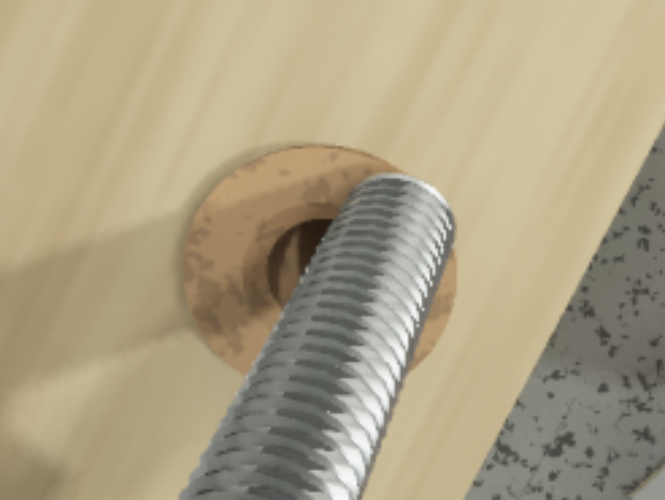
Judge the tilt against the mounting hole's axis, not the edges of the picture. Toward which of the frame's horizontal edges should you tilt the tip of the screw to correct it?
Toward the bottom edge

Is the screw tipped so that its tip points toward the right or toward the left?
Its tip points toward the right.

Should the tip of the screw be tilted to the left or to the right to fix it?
The tip should be tilted to the left.

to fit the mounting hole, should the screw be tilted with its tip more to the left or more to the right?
left

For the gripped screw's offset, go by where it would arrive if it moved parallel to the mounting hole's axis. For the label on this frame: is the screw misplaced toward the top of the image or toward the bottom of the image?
Top

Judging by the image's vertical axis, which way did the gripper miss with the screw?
Up

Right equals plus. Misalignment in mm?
8.9 mm
